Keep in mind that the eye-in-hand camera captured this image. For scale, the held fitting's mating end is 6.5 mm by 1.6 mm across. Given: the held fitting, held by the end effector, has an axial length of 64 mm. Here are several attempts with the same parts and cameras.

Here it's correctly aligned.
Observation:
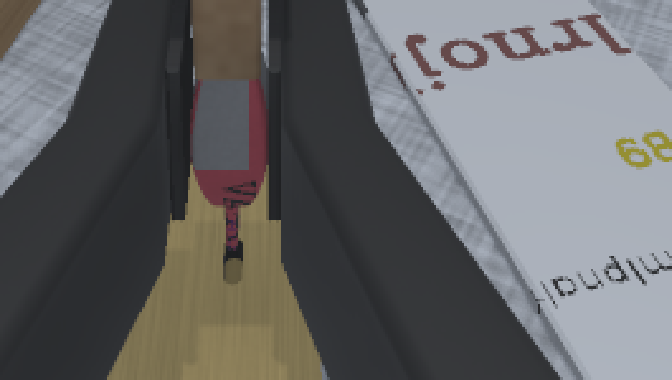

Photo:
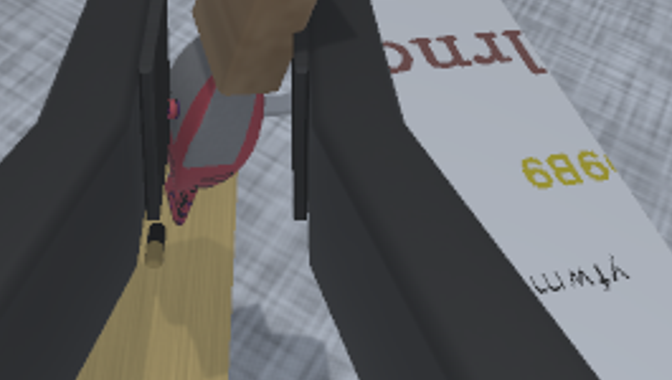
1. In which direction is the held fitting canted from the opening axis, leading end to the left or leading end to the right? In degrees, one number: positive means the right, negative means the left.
-9
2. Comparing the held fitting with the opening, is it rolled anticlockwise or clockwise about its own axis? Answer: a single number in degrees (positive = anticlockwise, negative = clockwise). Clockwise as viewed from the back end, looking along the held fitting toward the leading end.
+20
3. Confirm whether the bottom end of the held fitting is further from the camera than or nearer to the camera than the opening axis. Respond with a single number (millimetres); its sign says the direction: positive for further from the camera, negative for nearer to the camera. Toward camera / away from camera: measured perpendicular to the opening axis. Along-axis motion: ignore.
-2.5
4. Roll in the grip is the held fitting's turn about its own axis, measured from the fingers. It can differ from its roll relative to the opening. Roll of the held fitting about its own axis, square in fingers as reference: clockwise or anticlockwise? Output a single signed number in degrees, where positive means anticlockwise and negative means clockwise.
+19
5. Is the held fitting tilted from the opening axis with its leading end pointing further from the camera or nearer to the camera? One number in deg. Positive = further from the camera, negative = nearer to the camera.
+4
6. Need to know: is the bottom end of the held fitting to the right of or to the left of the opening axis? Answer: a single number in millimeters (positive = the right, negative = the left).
+1.7
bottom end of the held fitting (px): (174, 203)
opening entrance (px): (155, 245)
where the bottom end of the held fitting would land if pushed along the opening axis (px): (166, 262)

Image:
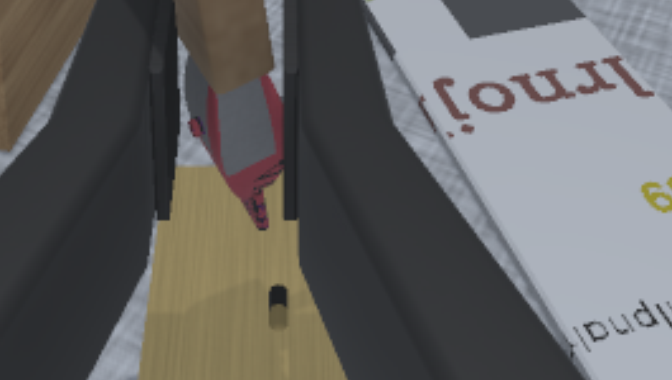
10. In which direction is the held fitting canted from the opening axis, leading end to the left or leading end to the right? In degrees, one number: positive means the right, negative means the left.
+7
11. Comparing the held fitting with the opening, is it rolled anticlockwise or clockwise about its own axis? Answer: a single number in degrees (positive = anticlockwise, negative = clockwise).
+27
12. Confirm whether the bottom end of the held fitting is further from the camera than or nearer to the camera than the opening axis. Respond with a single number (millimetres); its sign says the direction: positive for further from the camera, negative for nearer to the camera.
+0.7
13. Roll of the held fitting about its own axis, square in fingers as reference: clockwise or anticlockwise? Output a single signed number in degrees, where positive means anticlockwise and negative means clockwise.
+27
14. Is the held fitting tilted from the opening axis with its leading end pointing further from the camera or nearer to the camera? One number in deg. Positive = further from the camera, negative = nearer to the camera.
+7
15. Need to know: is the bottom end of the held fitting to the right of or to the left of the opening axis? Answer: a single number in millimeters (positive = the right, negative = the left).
-3.1
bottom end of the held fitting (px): (254, 212)
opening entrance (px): (278, 307)
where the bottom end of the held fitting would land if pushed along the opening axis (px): (255, 302)

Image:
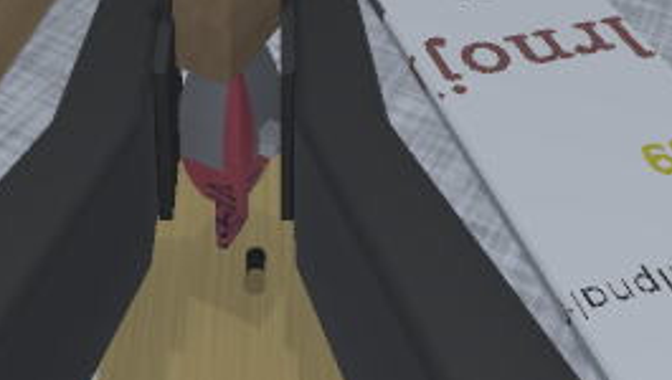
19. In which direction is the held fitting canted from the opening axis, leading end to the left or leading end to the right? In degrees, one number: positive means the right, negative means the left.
0
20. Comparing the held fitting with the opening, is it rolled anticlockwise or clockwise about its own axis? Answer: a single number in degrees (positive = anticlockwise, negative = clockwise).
-28
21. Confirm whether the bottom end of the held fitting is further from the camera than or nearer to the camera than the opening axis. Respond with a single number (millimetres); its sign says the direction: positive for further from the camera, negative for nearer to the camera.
+3.4
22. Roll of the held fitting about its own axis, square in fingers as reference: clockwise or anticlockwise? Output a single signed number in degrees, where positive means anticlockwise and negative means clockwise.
-28
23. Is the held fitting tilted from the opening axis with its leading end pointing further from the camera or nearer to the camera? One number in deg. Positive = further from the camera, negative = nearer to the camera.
0
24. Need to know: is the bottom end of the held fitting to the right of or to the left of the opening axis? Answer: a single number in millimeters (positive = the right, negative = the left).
-2.8
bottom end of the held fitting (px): (232, 231)
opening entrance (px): (255, 270)
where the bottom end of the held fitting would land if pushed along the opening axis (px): (233, 249)

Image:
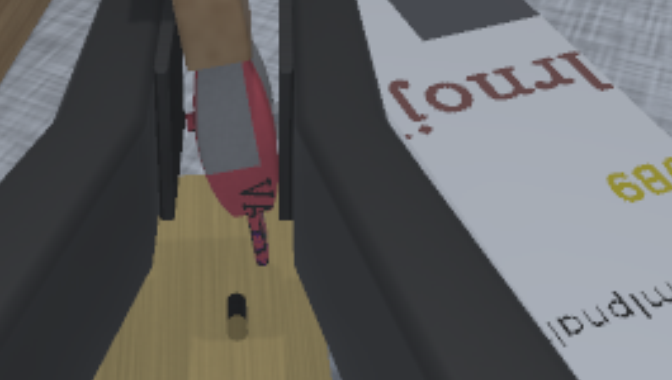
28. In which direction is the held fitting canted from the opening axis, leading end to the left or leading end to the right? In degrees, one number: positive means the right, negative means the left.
+10
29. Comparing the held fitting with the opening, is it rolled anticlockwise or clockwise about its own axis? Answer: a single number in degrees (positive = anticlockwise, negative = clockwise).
-1
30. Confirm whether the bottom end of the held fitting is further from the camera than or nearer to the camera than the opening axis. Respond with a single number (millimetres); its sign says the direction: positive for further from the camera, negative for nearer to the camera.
+1.2
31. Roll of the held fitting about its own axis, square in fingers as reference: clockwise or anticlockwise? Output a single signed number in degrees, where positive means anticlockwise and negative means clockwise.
+3
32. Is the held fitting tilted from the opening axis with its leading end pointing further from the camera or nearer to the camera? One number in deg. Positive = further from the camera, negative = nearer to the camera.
-6
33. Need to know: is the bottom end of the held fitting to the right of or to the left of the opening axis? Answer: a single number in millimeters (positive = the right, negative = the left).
+3.2
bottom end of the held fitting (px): (262, 249)
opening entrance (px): (237, 316)
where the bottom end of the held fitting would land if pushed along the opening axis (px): (262, 307)

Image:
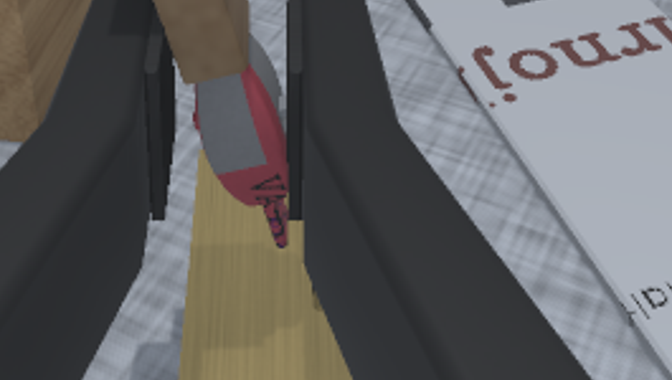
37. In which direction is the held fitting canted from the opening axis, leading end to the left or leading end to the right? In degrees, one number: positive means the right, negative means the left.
+12
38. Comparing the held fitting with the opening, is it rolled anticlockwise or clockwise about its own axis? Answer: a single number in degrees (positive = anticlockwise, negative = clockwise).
0
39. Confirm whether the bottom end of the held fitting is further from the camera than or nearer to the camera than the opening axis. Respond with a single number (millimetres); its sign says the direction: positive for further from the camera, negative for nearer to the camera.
+0.6
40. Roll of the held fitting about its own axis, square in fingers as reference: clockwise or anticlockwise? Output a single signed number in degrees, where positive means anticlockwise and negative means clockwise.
0
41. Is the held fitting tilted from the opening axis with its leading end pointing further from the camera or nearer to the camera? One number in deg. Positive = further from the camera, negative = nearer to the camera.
-1
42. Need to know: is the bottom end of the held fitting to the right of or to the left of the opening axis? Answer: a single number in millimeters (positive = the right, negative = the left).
-4.5
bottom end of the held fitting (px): (282, 228)
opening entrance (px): (322, 287)
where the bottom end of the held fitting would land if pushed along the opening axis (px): (286, 286)
